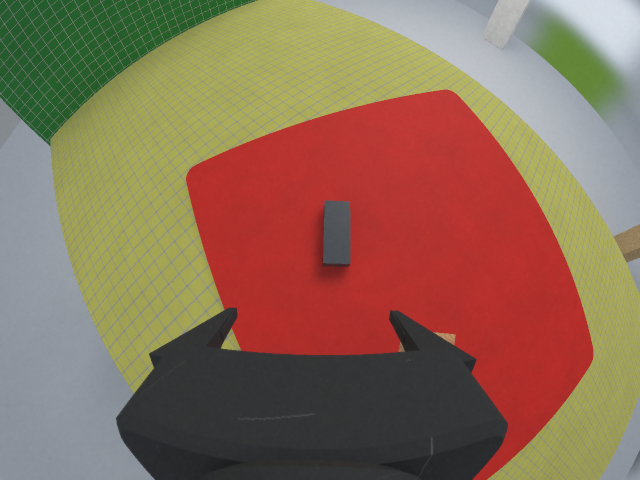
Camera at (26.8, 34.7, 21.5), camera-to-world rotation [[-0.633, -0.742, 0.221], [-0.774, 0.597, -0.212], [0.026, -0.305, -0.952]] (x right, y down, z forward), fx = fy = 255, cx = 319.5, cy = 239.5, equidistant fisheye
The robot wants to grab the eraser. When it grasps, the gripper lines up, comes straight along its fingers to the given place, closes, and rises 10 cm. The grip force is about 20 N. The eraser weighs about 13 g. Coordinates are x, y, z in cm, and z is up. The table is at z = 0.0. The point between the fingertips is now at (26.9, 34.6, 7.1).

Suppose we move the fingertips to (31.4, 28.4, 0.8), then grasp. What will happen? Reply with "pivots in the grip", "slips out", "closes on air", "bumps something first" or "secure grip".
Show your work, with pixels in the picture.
Open fingertips: (285, 229) and (384, 231)
Their height above the table: 0.8 cm
Way in: clear.
The fingers overlap it by 0.7 cm from their tips.
Width at the pads: 2.2 cm
Once gripped, the pads press on it head-on.
Weight: about 13 g
Center of mass: (336, 233)
The pads can hold that.
Answer: secure grip

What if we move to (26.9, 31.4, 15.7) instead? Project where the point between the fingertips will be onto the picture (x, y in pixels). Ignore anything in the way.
(410, 227)

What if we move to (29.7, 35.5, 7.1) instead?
(269, 287)

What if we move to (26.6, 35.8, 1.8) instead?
(302, 329)

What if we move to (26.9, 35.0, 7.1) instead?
(307, 320)
